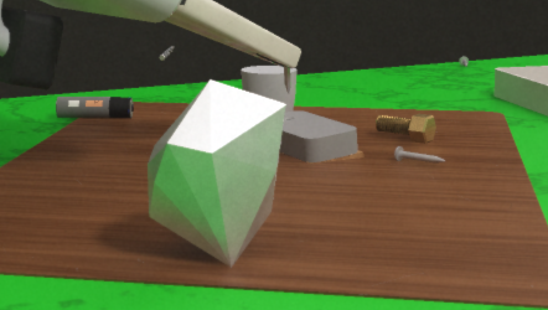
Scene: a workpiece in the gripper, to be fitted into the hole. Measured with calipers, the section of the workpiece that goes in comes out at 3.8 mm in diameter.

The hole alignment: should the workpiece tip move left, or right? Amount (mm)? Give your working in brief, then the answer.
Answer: Leading end at [288, 93], hole at [289, 118]
Gap along the axis ≈ 14.0 mm
Pushed straight in, it lands at [290, 116]
Its miss has a component of 1.3 px right
Scale that way ≈ 1.7 px/mm
Offset = 1.3 / 1.7 = 0.8 mm
=> Left, 0.8 mm
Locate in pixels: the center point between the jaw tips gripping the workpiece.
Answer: [291, 58]
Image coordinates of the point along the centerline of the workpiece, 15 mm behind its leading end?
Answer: [286, 69]
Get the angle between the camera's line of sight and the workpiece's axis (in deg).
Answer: 78 degrees
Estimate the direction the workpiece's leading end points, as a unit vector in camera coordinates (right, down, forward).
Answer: [0.09, 0.98, 0.19]
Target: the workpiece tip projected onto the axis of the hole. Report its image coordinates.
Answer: [287, 95]
